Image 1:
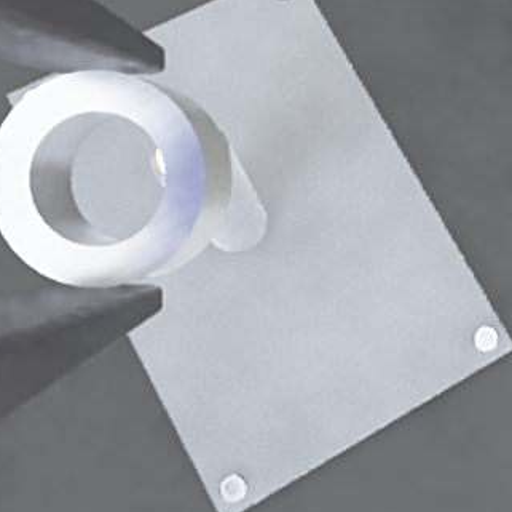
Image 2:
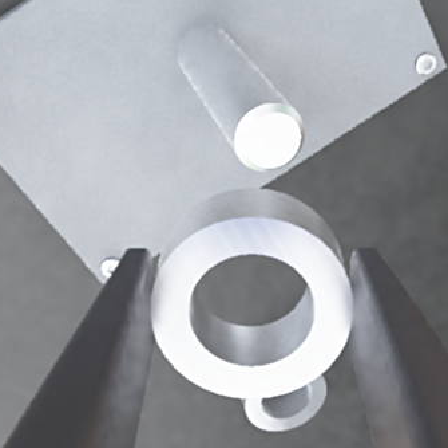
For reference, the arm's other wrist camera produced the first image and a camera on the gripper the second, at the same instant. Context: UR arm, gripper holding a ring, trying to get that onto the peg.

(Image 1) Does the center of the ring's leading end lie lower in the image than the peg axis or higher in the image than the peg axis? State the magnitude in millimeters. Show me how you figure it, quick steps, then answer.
Leading end at (133, 179), peg at (189, 153)
Gap along the axis ≈ 43.1 mm
Pushed straight on, it lands at (193, 241)
Its miss has a component of 88.6 px down in the image
Scale that way ≈ 5.3 px/mm
Offset = 88.6 / 5.3 = 16.7 mm
=> 16.7 mm lower
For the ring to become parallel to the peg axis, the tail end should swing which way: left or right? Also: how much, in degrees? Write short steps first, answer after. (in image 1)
Leading end at (133, 179)
10 mm back along its center line: (103, 178)
If it were straight, that would be at (114, 158)
The difference has a component of 9.9 px left
At about 8.04 px/mm, that's 9.9 / 8.04 = 1.2 mm
Its tail end leans asin(1.2 / 10) = 7° that way, so its leading end points right
=> 7° right
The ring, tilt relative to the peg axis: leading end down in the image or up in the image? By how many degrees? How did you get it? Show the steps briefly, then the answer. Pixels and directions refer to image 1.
Leading end at (133, 179)
10 mm back along its center line: (103, 178)
If it were straight, that would be at (114, 158)
The difference has a component of 19.7 px down in the image
At about 7.47 px/mm, that's 19.7 / 7.47 = 2.6 mm
Its tail end leans asin(2.6 / 10) = 15° that way, so its leading end points up in the image
=> 15° up
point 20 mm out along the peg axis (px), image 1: (165, 118)
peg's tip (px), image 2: (272, 141)
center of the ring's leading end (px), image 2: (250, 275)
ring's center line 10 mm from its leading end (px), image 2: (251, 305)
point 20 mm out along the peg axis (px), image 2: (305, 184)
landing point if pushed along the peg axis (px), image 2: (189, 158)
